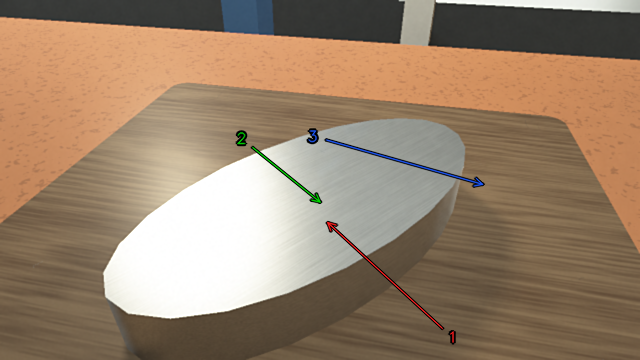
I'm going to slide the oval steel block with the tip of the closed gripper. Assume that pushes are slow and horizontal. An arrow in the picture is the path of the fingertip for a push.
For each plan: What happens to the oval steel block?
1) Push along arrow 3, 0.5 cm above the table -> It slides, and turns clockwise by about 20° (seen from above).
